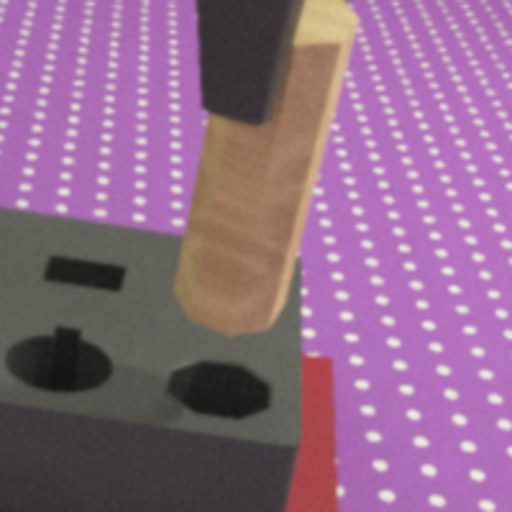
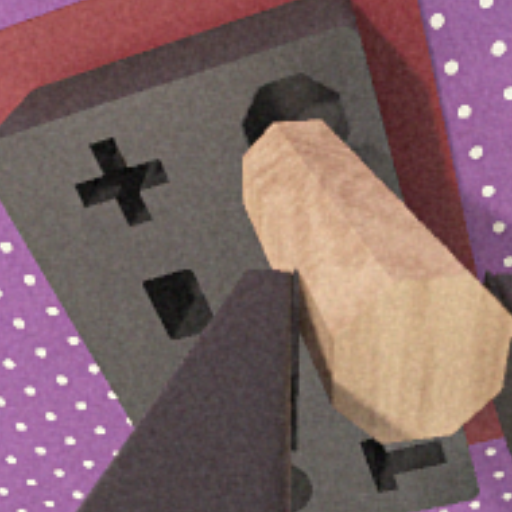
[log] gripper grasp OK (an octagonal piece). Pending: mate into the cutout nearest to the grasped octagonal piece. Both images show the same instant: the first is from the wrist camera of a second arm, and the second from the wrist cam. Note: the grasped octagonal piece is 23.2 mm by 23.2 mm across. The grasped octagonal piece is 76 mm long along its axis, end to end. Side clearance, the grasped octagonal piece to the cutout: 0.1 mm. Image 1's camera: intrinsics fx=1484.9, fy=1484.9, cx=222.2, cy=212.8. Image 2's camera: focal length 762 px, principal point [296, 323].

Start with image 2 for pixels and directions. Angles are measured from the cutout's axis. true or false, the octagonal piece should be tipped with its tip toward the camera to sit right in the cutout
true
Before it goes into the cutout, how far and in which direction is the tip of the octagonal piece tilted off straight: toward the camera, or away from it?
6.1° away from the camera
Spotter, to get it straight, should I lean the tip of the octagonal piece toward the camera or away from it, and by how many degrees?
Toward the camera, 6.1°
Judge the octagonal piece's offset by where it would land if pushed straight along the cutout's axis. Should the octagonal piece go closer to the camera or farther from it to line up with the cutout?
Closer
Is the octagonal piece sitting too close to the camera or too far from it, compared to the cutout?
Too far
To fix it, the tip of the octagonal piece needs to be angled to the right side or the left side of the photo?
It needs to be angled to the right side.
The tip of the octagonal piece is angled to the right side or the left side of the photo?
It is angled to the left side.
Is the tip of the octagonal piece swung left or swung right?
It's swung left.
